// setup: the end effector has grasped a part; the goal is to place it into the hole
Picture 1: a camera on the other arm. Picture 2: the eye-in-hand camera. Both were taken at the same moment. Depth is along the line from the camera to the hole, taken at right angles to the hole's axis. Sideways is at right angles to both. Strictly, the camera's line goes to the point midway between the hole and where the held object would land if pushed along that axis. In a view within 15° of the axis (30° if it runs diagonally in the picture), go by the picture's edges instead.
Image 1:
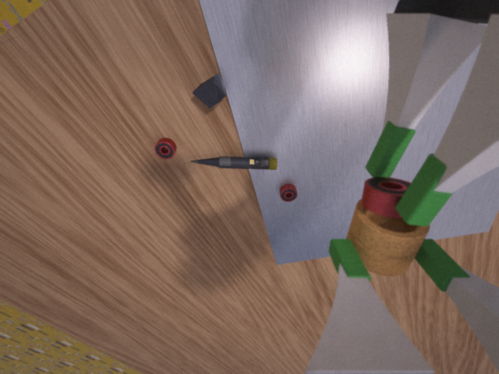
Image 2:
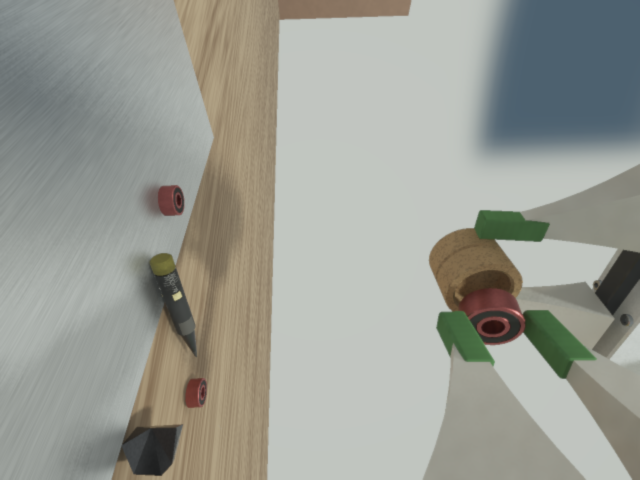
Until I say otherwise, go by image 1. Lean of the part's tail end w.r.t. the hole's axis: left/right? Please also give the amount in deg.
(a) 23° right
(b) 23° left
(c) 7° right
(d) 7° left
d
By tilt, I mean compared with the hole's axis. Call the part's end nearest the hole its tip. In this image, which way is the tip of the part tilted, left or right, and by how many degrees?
Right, 7 degrees
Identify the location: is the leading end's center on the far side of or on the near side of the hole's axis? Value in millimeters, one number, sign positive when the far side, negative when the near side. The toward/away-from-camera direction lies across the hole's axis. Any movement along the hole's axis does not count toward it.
-2.4
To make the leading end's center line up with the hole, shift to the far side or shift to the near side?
Far side
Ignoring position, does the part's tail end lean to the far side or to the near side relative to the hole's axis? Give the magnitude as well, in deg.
9° to the far side
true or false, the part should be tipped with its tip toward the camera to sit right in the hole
false
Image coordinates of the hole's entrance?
[391, 214]
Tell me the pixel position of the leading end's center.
[387, 206]
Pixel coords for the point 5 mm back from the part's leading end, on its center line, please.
[389, 194]
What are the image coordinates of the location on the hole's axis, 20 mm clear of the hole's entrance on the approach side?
[408, 173]
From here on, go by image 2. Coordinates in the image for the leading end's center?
[487, 308]
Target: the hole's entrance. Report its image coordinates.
[483, 292]
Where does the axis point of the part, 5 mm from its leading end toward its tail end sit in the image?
[490, 318]
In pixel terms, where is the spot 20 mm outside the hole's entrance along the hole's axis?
[508, 336]
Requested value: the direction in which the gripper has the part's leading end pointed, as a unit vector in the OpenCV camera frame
[0.20, -0.58, 0.79]
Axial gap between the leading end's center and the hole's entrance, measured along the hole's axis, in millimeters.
4.8 mm
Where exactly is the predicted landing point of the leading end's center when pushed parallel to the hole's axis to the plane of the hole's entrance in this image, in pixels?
[482, 298]
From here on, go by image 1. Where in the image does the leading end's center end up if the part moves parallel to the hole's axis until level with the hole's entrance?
[383, 214]
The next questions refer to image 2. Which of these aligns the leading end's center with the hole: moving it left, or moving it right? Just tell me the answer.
Right
